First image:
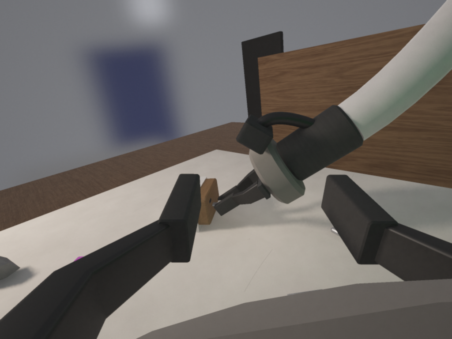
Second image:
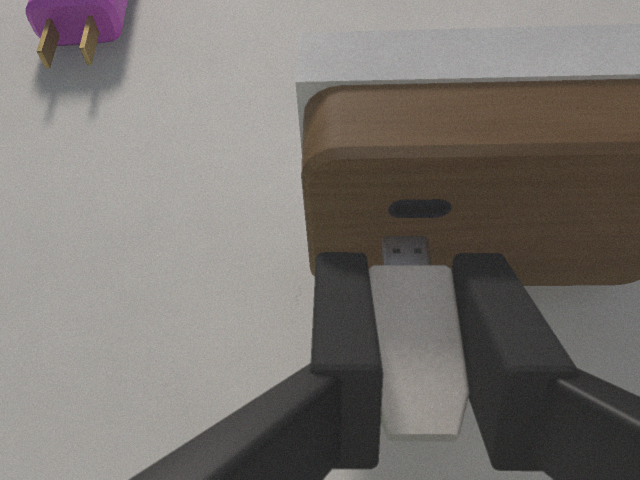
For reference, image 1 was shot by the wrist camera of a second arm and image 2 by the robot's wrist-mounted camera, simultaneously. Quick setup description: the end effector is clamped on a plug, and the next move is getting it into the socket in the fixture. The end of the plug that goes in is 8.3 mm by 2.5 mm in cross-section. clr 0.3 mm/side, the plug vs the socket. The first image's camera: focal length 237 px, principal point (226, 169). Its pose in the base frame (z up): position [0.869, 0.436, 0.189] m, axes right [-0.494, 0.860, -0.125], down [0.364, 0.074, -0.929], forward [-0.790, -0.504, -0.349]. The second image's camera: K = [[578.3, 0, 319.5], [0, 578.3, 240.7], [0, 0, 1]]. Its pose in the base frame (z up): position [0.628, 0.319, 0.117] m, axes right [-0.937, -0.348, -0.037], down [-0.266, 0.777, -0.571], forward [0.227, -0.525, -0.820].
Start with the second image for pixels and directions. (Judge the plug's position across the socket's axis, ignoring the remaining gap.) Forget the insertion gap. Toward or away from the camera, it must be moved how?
Toward the camera

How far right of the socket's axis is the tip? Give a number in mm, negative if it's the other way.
-3

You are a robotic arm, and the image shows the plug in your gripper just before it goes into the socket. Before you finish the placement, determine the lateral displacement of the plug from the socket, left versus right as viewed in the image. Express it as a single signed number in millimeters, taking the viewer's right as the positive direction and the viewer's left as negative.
-3 mm

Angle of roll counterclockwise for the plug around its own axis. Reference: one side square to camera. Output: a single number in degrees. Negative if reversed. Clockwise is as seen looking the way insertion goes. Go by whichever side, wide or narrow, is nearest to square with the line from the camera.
-9
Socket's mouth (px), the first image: (210, 200)
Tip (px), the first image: (212, 204)
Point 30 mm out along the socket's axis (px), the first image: (231, 200)
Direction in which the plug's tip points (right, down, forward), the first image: [-0.98, 0.06, 0.21]
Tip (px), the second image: (404, 239)
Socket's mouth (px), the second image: (419, 208)
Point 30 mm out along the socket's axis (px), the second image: (438, 371)
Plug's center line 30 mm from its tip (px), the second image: (420, 404)
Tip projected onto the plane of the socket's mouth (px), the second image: (403, 223)
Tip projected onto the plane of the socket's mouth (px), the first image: (210, 204)
